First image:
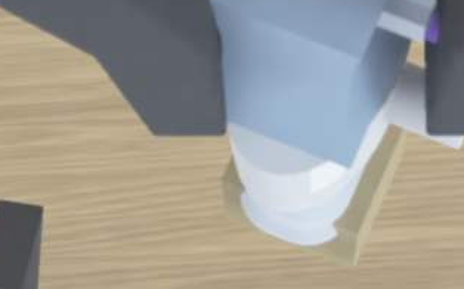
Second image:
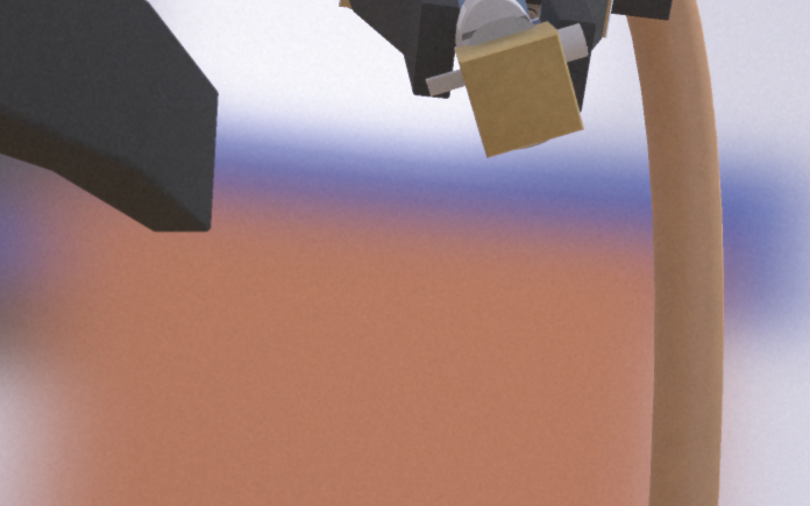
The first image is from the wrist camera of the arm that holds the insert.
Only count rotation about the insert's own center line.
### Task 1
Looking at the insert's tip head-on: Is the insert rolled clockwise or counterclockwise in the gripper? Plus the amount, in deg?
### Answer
counterclockwise, 23°
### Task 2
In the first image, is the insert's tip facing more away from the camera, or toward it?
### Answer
away
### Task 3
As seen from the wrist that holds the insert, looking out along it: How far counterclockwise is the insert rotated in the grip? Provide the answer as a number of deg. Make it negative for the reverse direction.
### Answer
-23
